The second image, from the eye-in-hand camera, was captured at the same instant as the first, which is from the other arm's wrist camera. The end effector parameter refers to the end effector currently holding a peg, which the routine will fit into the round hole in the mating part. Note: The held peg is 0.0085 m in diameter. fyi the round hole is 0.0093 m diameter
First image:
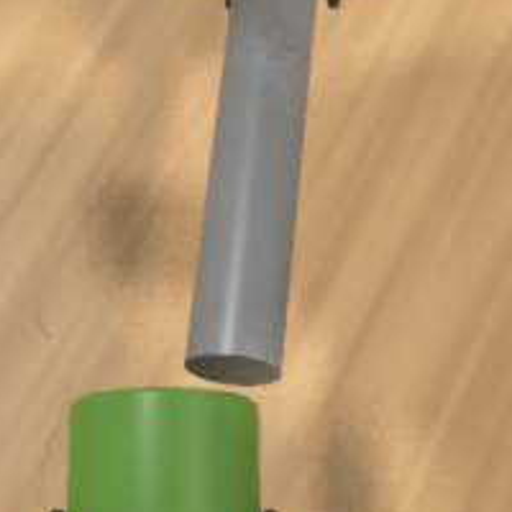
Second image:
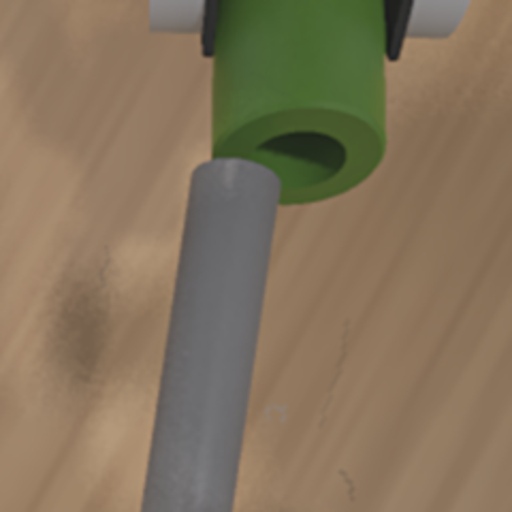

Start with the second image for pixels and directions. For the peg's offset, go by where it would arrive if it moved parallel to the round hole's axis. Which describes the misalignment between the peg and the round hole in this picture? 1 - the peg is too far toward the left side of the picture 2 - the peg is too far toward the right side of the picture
1
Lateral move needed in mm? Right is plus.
5.7 mm
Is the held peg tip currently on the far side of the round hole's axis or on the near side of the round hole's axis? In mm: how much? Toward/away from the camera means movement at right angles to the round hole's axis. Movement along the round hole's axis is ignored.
Near side, 1.8 mm
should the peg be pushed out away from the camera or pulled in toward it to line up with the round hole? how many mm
pushed out away from the camera, 1.8 mm
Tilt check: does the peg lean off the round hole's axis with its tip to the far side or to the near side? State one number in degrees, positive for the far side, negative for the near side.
-4
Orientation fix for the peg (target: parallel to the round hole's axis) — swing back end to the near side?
Yes
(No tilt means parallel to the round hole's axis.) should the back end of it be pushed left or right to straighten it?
right
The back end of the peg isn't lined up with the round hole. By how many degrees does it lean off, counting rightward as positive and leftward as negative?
-8°
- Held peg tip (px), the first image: (232, 370)
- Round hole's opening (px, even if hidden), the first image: (163, 404)
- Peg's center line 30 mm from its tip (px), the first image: (265, 74)
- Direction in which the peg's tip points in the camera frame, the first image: [-0.13, 0.95, -0.29]
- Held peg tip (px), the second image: (235, 182)
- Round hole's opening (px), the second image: (296, 161)
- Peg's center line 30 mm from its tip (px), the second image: (188, 499)
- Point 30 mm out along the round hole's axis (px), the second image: (297, 472)
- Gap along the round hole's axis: 2.8 mm
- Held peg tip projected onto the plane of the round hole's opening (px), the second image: (235, 154)
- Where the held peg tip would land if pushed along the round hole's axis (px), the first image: (232, 402)
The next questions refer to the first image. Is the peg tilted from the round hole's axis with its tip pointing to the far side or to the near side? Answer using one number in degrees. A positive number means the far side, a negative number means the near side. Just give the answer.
-6
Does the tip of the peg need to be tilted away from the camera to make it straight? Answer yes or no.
yes
